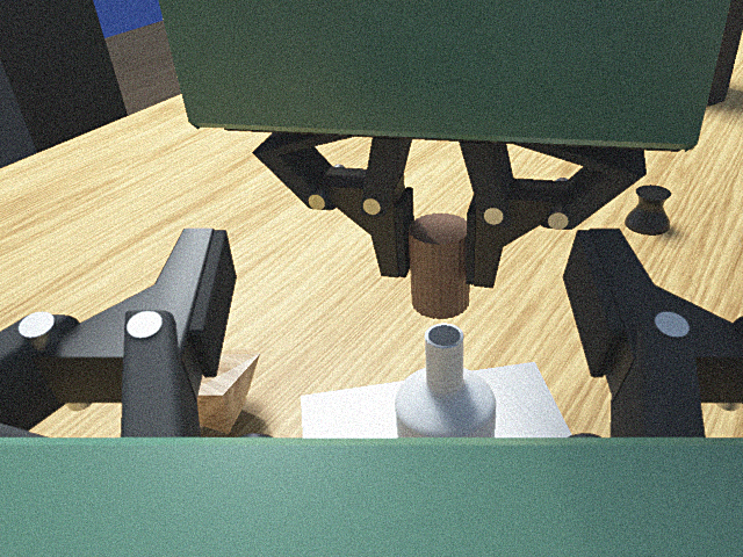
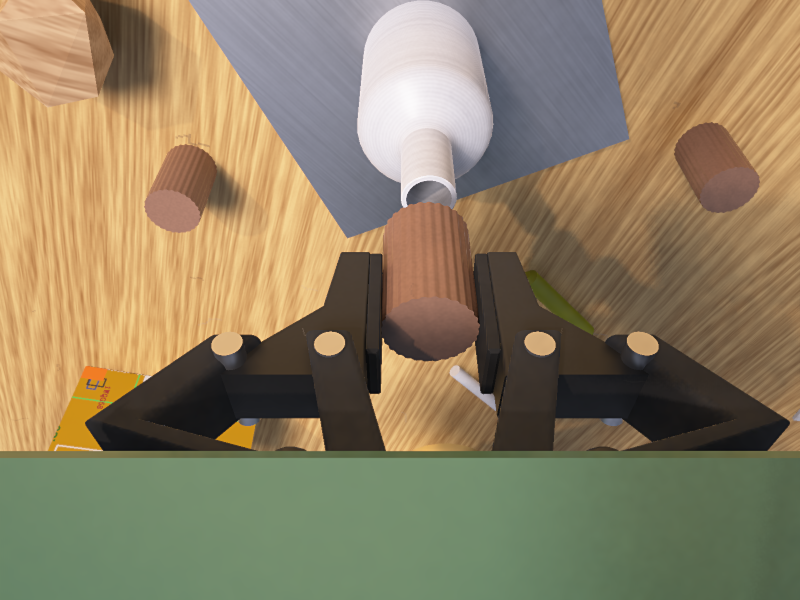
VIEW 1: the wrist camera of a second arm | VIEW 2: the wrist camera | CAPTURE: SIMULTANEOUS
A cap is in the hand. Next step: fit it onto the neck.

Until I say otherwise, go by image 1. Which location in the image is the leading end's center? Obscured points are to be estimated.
(440, 301)

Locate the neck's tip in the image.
(444, 335)

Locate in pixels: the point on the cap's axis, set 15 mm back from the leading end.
(439, 258)

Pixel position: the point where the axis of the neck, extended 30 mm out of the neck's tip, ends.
(443, 250)

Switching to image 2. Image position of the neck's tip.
(428, 199)

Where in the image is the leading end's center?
(425, 236)

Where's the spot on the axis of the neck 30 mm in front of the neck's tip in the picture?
(434, 302)

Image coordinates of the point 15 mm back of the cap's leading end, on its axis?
(428, 290)

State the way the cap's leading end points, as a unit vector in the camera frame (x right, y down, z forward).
[0.00, -0.72, 0.69]

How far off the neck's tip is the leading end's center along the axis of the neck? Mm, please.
12 mm

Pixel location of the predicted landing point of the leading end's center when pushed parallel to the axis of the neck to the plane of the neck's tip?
(424, 198)

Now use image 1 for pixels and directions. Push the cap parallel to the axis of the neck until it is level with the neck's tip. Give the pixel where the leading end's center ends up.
(441, 334)

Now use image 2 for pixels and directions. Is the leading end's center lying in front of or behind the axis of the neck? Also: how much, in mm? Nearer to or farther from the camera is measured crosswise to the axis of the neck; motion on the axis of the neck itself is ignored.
0 mm

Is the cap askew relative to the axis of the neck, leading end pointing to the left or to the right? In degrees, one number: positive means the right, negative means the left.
0
